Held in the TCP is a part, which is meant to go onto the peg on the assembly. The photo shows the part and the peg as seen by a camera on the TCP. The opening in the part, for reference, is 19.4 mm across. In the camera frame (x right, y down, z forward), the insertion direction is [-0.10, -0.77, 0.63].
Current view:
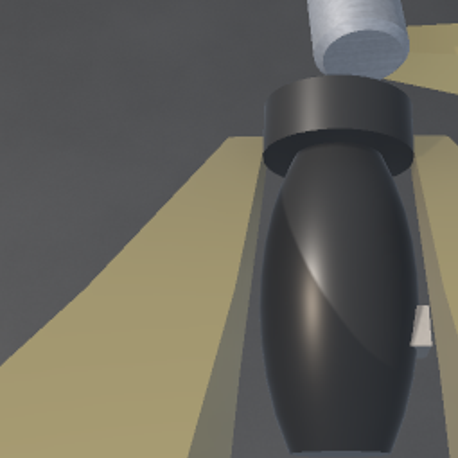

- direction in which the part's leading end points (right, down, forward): [0.00, -0.90, 0.44]
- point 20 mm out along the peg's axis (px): (377, 145)
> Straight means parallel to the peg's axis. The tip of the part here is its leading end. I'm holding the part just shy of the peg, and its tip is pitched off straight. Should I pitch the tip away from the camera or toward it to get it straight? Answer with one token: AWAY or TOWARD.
AWAY
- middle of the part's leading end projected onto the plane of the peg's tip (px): (331, 62)
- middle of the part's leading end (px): (338, 108)
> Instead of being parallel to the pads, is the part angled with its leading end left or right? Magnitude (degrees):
0 degrees
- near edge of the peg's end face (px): (359, 30)
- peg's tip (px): (363, 58)
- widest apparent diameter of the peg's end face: 81 px
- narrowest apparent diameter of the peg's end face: 53 px
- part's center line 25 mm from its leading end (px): (338, 246)
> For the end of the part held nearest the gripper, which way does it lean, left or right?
left
